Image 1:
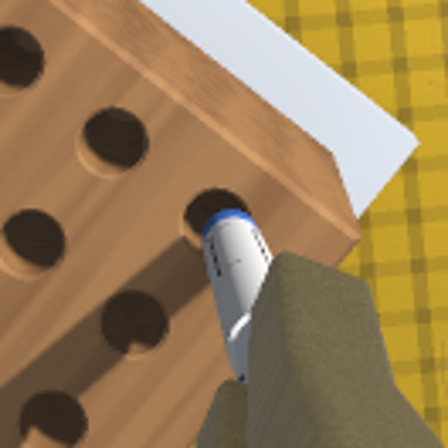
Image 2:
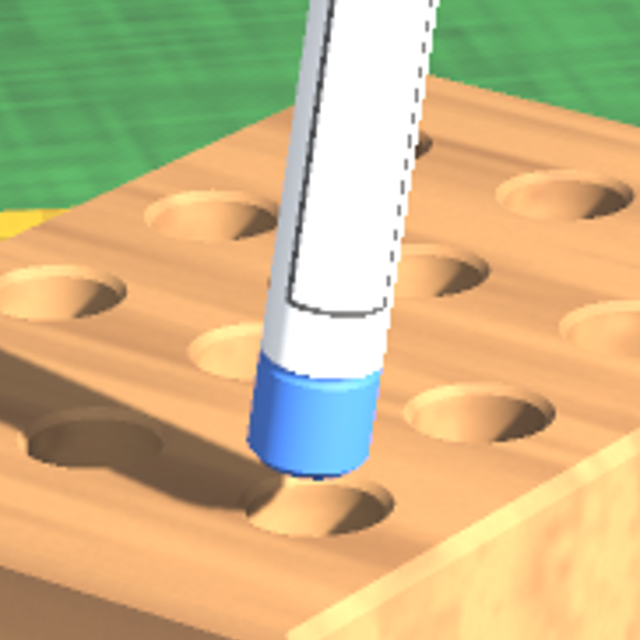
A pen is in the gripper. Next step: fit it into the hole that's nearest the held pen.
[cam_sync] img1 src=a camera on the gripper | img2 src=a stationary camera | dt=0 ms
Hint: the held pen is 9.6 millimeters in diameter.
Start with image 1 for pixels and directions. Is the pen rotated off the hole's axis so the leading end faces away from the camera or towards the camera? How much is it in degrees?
8° away
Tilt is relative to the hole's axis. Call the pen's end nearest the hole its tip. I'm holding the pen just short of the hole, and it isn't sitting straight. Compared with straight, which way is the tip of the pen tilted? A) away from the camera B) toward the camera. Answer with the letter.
A
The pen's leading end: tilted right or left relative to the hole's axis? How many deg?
3° left
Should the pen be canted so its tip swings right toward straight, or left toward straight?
Right
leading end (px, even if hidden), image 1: x=230, y=237
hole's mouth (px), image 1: x=215, y=223
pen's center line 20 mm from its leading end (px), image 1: x=238, y=261
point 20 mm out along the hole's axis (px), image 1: x=215, y=263
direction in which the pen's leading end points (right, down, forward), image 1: [-0.06, 0.09, 0.99]
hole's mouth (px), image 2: x=315, y=503
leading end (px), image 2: x=305, y=457
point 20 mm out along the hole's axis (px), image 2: x=314, y=265
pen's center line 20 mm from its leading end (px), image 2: x=340, y=223
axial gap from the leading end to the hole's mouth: 5.0 mm
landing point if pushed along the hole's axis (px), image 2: x=306, y=516
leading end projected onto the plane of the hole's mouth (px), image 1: x=229, y=228
